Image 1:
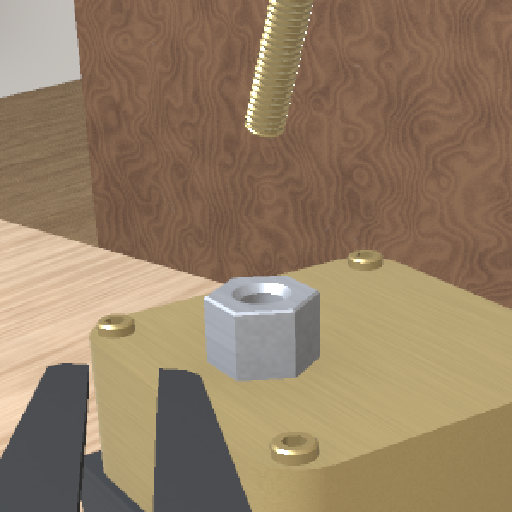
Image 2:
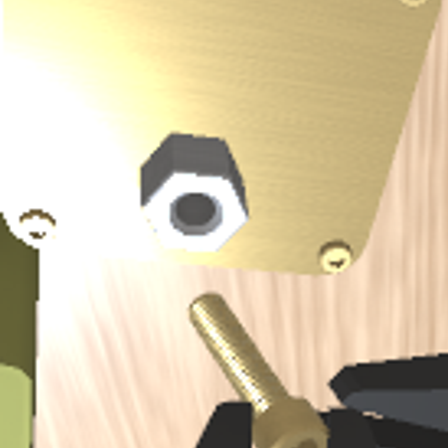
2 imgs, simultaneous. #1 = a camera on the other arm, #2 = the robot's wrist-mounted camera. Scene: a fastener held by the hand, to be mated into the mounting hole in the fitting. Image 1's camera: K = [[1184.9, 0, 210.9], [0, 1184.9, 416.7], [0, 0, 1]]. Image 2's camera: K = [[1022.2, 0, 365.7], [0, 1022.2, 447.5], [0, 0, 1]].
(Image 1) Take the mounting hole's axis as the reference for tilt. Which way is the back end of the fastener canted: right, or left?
It's canted right.
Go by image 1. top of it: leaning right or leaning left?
right
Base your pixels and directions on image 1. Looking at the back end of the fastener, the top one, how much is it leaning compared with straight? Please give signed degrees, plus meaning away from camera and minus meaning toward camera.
-16°
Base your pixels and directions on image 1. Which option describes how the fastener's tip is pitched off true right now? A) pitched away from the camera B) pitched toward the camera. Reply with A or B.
A
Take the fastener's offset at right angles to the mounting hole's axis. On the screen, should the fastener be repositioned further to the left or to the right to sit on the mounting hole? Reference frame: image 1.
It should be repositioned further to the left.
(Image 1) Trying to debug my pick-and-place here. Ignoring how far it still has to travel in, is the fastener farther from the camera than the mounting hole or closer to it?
Farther
